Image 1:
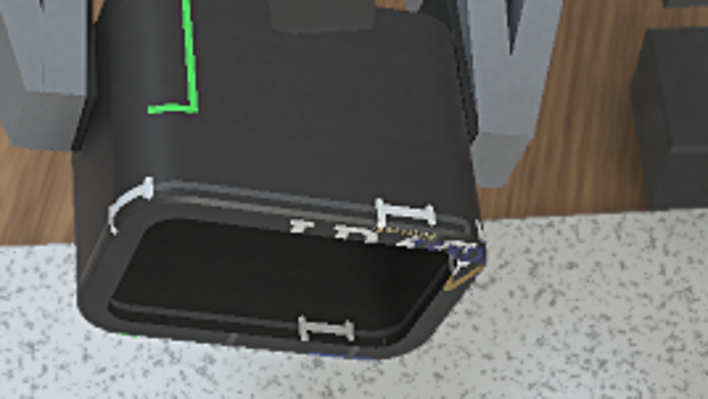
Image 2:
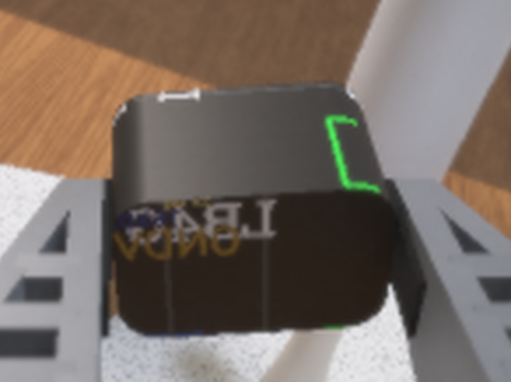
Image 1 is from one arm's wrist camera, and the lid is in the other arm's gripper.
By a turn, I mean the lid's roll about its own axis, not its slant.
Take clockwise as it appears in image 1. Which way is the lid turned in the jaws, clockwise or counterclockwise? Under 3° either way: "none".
clockwise

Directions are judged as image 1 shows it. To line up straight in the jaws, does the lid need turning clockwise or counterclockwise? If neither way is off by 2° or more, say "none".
counterclockwise

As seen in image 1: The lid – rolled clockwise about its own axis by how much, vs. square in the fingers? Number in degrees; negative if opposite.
4.4

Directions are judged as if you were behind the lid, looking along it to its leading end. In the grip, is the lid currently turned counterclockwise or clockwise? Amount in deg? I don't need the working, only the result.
counterclockwise, 4.4°
